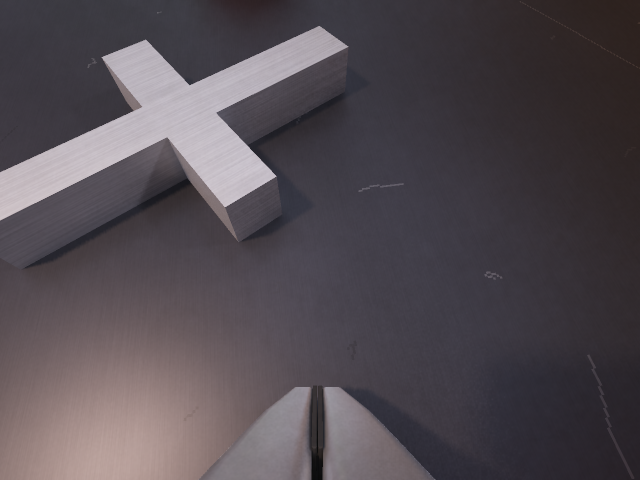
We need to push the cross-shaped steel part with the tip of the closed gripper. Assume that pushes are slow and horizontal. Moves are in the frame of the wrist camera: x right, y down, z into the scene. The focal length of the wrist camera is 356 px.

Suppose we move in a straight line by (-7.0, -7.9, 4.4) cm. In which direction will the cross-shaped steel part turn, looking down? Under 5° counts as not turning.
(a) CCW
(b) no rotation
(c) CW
c

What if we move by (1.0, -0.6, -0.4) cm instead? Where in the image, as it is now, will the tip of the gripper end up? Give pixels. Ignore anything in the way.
(361, 397)
